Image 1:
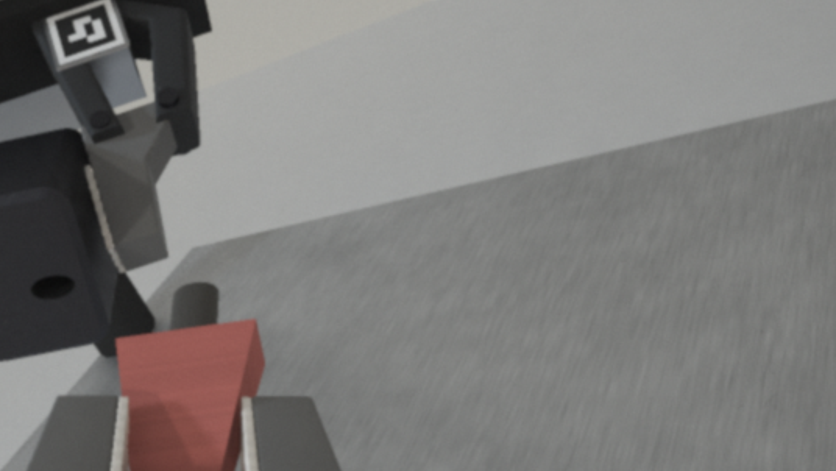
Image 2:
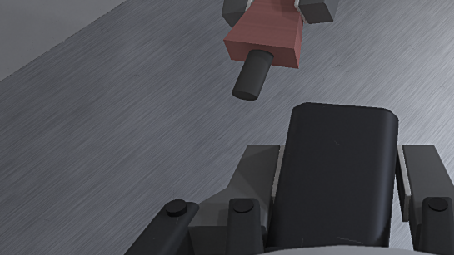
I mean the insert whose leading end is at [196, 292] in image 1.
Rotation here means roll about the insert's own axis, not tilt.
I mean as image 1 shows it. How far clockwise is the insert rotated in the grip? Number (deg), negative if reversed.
-13
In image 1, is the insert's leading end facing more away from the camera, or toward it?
away
